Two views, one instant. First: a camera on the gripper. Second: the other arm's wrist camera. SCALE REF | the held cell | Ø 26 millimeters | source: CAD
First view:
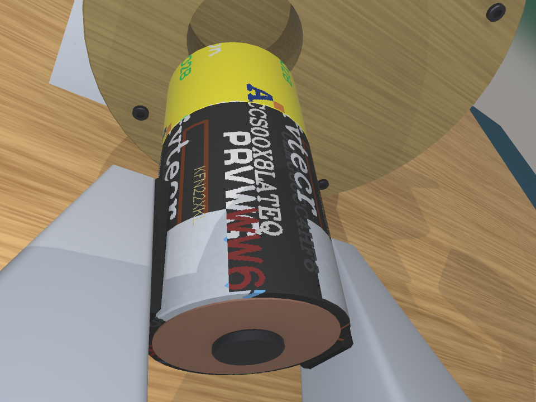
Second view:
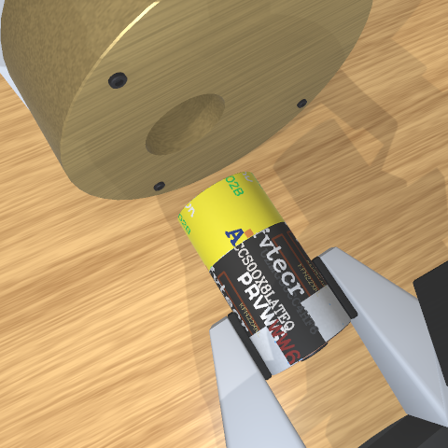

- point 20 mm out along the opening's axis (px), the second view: [221, 176]
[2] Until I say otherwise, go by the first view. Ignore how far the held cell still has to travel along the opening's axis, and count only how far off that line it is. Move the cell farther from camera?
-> Yes
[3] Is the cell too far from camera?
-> No
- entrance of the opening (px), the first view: [245, 44]
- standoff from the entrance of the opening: 24.2 mm
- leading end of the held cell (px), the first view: [233, 100]
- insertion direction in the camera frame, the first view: [-0.12, -0.75, 0.65]
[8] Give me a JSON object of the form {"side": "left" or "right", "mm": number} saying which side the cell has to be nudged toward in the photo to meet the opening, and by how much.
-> {"side": "right", "mm": 4.7}
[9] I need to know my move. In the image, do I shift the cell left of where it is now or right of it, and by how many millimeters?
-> Right of it, 4.7 mm
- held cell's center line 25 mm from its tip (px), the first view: [238, 193]
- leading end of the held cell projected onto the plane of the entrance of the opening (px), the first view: [225, 41]
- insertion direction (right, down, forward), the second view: [-0.56, -0.78, 0.29]
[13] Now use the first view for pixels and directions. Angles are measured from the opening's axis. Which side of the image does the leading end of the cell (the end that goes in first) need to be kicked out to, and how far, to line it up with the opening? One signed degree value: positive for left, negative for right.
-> 2°
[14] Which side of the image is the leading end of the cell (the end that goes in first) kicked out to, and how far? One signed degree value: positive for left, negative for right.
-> -2°
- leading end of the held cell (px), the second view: [215, 196]
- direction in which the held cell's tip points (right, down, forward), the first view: [-0.09, -0.76, 0.64]
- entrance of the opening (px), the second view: [186, 125]
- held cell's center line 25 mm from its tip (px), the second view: [261, 268]
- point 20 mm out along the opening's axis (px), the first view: [254, 91]
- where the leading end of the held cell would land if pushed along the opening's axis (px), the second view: [174, 135]
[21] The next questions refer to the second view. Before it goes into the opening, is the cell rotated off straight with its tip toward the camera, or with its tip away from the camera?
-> It's rotated with its tip toward the camera.
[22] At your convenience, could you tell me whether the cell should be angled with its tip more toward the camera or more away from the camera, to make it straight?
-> Away
